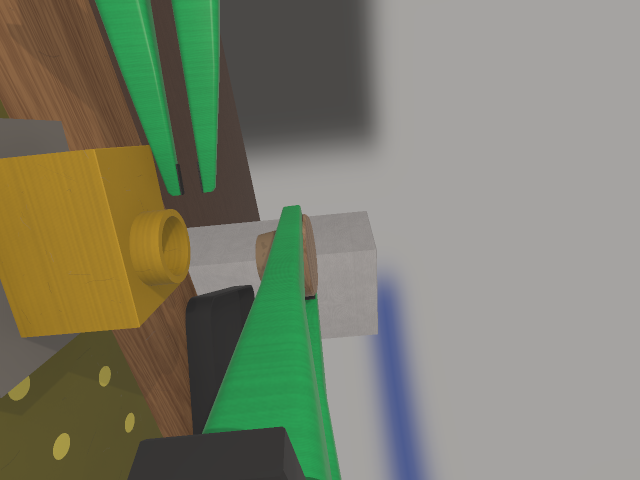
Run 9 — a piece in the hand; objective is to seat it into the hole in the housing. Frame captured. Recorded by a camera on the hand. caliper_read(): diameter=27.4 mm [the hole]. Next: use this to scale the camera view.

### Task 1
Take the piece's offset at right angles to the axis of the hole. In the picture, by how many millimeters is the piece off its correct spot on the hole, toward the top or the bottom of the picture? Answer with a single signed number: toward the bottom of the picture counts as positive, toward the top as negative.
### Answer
+10 mm
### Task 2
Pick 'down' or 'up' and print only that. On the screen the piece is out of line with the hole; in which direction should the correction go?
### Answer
up
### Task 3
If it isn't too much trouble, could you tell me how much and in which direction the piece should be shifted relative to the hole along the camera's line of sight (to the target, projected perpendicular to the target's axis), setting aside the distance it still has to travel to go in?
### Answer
7 mm toward the camera
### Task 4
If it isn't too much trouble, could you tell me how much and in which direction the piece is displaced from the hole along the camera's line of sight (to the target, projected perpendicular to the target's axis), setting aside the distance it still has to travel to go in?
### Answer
7 mm away from the camera
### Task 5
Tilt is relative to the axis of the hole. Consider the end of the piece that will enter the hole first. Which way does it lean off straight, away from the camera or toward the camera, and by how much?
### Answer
Away from the camera, 3°
